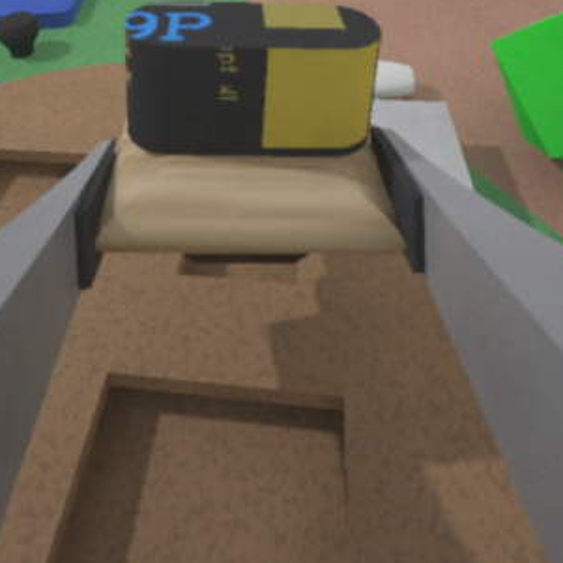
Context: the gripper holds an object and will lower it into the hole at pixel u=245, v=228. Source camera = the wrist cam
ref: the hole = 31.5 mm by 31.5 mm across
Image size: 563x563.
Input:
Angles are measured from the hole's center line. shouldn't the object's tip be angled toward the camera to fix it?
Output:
no
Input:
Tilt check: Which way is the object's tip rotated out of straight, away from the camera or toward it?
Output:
The tip is rotated 2° toward the camera.
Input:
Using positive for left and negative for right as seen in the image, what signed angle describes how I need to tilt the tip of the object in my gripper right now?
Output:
-5°
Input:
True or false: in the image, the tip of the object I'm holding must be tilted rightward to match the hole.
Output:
True
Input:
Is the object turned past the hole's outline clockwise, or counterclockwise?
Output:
counterclockwise
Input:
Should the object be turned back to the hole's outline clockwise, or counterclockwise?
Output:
clockwise
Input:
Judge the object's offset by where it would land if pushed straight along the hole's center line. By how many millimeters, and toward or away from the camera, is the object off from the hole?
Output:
24.5 mm toward the camera.
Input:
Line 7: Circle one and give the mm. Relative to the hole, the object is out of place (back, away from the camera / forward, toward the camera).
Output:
Forward, toward the camera, 24.5 mm
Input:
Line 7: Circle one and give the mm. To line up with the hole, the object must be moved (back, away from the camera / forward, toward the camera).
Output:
Back, away from the camera, 24.5 mm
